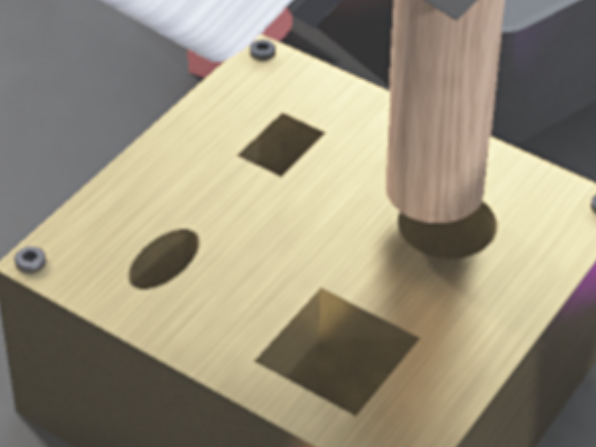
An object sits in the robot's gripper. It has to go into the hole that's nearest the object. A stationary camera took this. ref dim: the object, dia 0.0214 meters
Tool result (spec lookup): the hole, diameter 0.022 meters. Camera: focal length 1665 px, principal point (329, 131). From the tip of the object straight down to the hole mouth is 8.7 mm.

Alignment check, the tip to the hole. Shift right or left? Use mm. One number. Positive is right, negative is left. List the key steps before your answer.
Tip at (434, 191), hole at (447, 222)
Gap along the axis ≈ 8.7 mm
Pushed straight in, it lands at (431, 219)
Its miss has a component of 16.1 px left
Scale that way ≈ 4.59 px/mm
Offset = 16.1 / 4.59 = 3.5 mm
So: 3.5
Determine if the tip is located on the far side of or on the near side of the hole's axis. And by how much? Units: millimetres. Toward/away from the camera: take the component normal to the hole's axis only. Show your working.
Tip at (434, 191), hole at (447, 222)
Gap along the axis ≈ 8.7 mm
Pushed straight in, it lands at (431, 219)
Its miss has a component of 0.9 px to the far side
Scale that way ≈ 3.24 px/mm
Offset = 0.9 / 3.24 = 0.3 mm
So: 0.3 mm to the far side
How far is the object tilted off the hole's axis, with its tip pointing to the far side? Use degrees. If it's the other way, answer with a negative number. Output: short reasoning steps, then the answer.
If it were straight, the object would be seen about 46° from end-on
It's seen about 47° from end-on
Its tail end leans 47 - 46 = 1° to the far side, so its tip points to the near side
So: -1
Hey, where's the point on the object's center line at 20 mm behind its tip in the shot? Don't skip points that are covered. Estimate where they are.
(439, 120)
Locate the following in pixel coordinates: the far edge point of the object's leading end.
(437, 161)
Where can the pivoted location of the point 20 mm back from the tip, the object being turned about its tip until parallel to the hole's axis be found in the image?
(441, 122)
